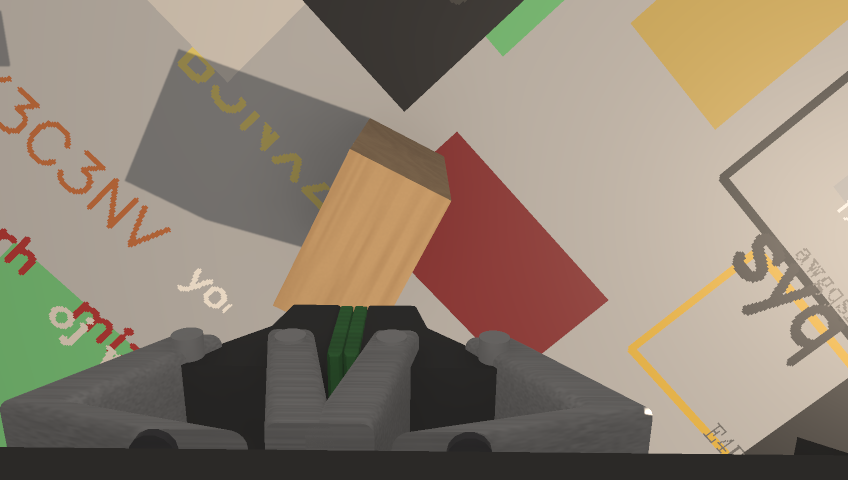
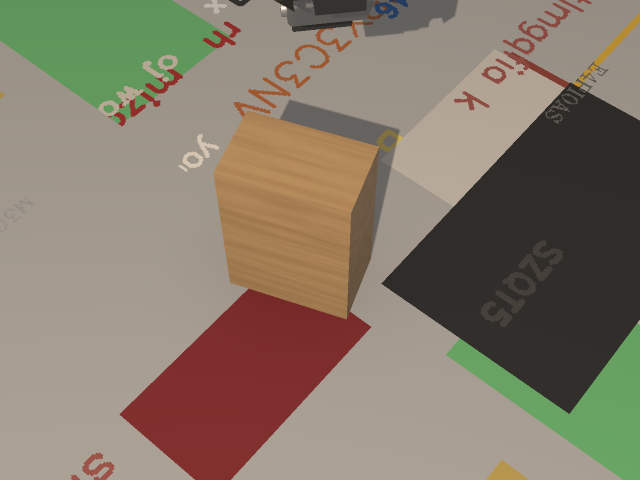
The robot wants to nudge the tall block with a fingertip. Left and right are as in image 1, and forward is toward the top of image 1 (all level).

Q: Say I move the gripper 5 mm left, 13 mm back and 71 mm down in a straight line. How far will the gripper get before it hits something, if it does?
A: All the way
